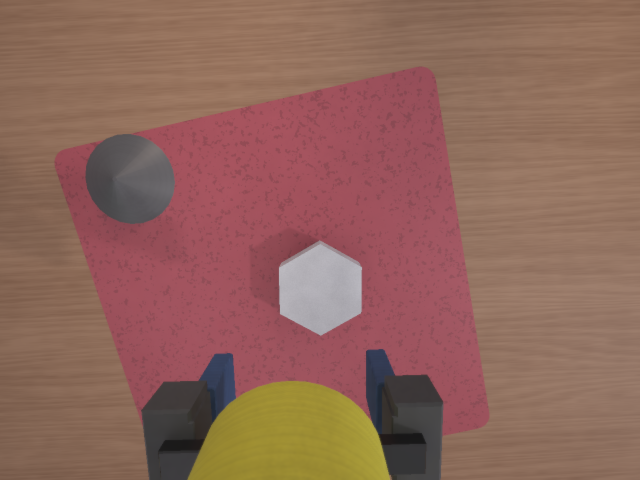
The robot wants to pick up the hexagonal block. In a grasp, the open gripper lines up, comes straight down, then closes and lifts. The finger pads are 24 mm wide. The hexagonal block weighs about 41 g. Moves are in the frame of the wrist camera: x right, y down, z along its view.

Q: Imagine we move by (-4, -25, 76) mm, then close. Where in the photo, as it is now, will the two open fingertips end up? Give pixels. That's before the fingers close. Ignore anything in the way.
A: (256, 299) and (346, 297)

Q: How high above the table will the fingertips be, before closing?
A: 9 mm

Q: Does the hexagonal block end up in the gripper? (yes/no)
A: no
